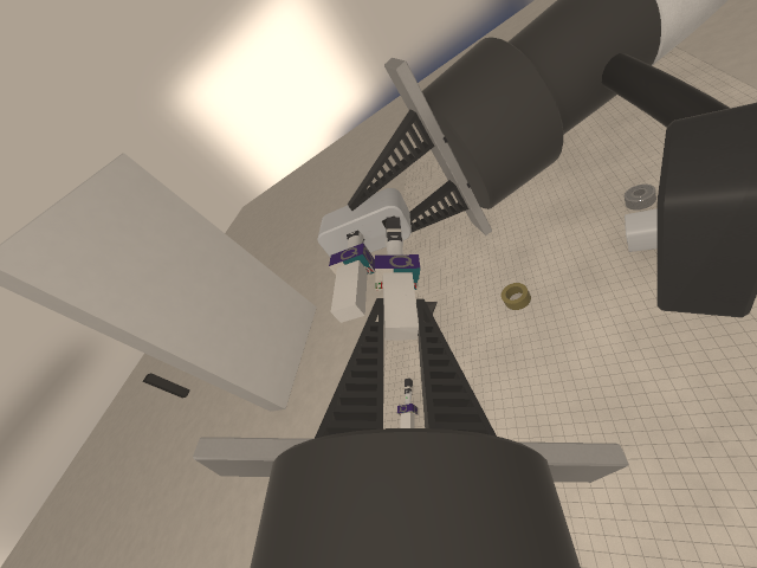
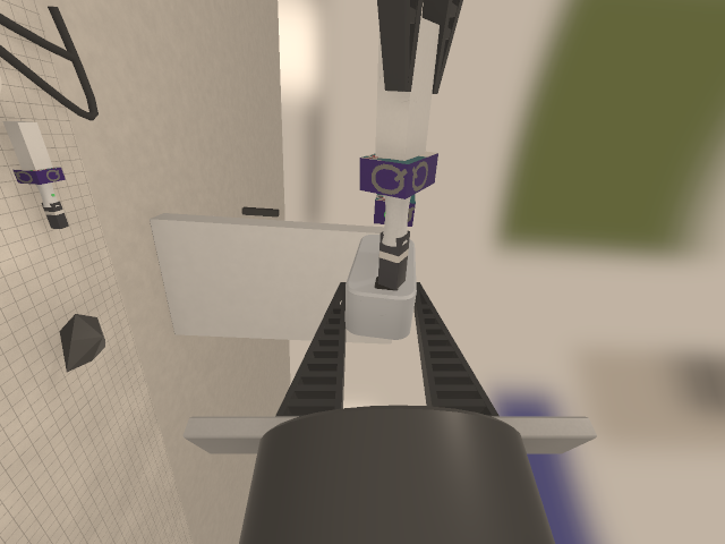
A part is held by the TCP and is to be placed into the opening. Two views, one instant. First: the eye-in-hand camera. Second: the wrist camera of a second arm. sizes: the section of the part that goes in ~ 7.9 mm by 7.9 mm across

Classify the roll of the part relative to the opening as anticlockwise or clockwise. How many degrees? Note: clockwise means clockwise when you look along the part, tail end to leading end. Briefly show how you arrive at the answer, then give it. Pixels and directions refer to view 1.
Across its leading end, its midline runs from (386,222) to (399,222)
Matched to the opening, that would run from (386,224) to (398,219)
So it's rolled about 26° clockwise
=> 26° clockwise
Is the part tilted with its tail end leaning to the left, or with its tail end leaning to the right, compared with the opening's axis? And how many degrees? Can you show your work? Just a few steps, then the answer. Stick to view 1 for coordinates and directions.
Leading end at (392,222)
50 mm back along its center line: (397,286)
If it were straight, that would be at (394,285)
The difference has a component of 3.2 px to the right
At about 2.09 px/mm, that's 3.2 / 2.09 = 1.5 mm
Its tail end leans asin(1.5 / 50) = 2° that way, so its leading end points to the left
=> 2° right
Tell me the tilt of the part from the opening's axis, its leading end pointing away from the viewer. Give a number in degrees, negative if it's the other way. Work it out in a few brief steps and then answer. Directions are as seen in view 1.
Leading end at (392,222)
50 mm back along its center line: (397,286)
If it were straight, that would be at (394,285)
The difference has a component of 1.3 px away from the viewer
At about 1.41 px/mm, that's 1.3 / 1.41 = 0.9 mm
Its tail end leans asin(0.9 / 50) = 1° that way, so its leading end points toward the viewer
=> -1
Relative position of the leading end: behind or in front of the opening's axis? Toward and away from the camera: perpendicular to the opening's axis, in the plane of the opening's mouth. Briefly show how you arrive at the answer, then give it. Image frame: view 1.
View 1: leading end at (392,222), opening at (391,223)
View 2: leading end at (391,282), opening at (386,283)
Let g be the gap along the axis, d the offset away from view 1's camera, and s the offset to the right in view 1
s ≈ 1.0 mm
In view 1 it looks -0.9 mm out along the axis: 0.59 g + 0.81 d = -0.9
In view 2 it looks 0.6 mm out along the axis: 0.85 g + 0.22 d - 0.48 s = 0.6
Solving: g = 1.9 mm, d = -2.5 mm
=> In front
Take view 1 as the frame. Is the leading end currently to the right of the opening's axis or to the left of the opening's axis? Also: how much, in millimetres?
1.0 mm right
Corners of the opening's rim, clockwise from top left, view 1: (381,220), (394,215), (401,226), (387,231)
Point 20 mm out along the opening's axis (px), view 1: (391,245)
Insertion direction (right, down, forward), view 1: [0.01, -0.73, 0.68]
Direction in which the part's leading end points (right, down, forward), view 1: [-0.02, -0.74, 0.67]
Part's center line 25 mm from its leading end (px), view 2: (396,220)
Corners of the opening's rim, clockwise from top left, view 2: (376,276), (398,278), (398,291), (374,288)
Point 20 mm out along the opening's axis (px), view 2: (391,235)
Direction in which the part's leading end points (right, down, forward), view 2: [-0.01, 0.86, 0.52]
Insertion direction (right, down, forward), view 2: [-0.04, 0.86, 0.50]
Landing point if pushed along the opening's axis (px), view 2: (391,286)
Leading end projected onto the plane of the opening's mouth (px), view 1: (392,220)
